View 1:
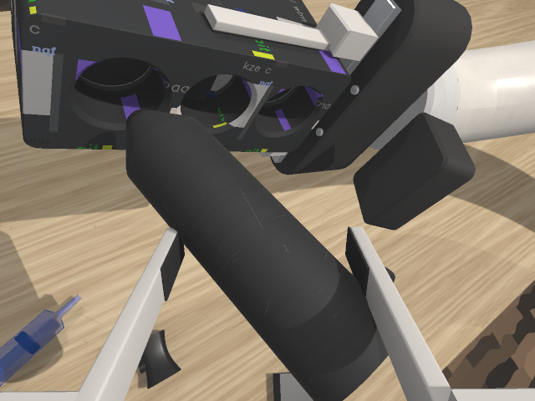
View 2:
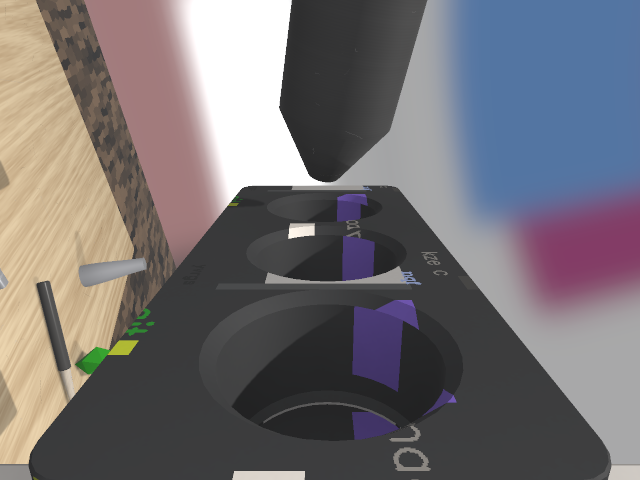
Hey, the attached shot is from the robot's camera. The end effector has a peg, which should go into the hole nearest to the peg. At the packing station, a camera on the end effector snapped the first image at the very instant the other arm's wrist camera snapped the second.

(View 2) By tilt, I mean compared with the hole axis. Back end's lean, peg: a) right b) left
a
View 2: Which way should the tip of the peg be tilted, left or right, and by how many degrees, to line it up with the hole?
Right, 10 degrees
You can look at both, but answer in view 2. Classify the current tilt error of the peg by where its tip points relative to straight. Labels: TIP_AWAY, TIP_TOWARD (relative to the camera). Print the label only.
TIP_AWAY
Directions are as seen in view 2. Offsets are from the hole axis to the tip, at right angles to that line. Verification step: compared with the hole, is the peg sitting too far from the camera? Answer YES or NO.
NO
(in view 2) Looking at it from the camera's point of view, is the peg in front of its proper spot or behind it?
front
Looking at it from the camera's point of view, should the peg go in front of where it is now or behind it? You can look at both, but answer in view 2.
behind
